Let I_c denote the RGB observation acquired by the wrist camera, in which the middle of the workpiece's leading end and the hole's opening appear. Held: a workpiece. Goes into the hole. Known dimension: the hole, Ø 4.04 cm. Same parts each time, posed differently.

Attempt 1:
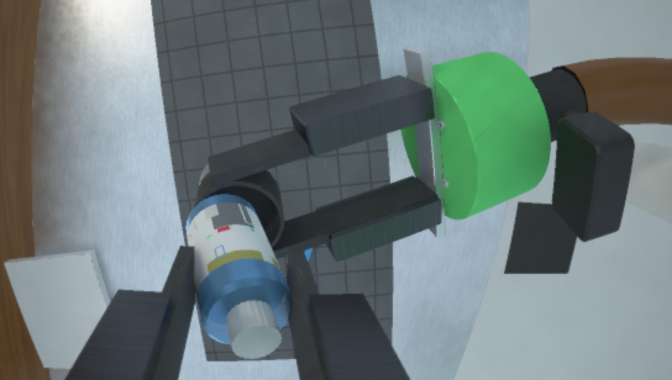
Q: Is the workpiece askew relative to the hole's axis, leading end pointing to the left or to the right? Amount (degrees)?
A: 12° left
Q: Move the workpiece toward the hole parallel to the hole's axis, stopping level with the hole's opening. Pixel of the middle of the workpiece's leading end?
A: [221, 220]

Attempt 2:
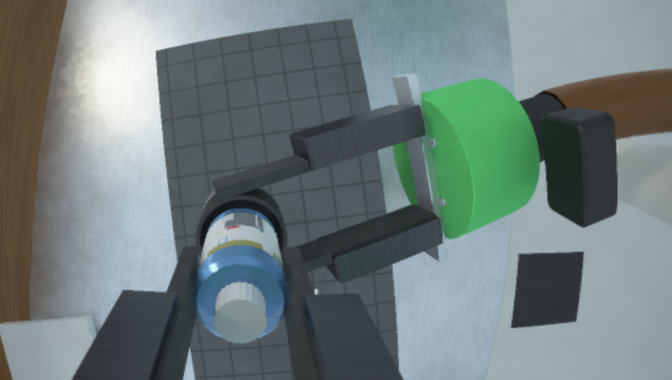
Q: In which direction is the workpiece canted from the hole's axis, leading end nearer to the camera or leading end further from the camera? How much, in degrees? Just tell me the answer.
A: 0°
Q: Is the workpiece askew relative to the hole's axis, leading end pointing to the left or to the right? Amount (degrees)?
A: 0°
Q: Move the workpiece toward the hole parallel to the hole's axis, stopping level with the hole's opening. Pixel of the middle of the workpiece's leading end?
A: [241, 240]
